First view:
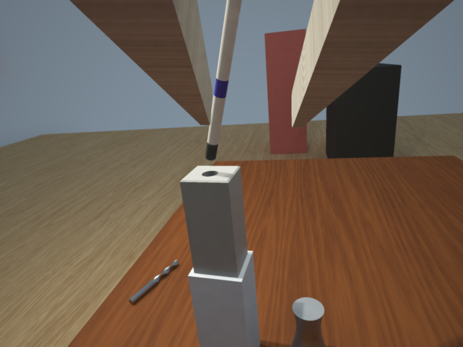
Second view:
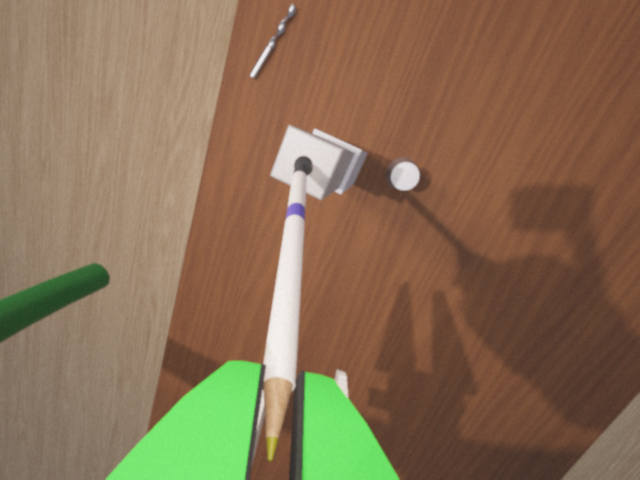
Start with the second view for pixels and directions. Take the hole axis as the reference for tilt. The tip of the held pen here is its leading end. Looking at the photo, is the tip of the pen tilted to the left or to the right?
To the left.
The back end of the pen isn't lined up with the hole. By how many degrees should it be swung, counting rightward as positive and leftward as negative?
-12°
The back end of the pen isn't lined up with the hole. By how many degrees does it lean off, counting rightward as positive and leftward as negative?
+12°
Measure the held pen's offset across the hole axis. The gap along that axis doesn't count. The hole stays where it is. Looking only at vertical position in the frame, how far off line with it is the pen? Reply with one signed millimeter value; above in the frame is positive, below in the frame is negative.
-1 mm
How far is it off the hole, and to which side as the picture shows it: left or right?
1 mm to the right
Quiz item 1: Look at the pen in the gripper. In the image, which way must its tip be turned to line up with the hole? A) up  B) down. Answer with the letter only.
B
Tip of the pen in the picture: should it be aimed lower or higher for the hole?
lower
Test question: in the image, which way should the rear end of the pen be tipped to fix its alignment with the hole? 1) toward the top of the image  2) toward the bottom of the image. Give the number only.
1
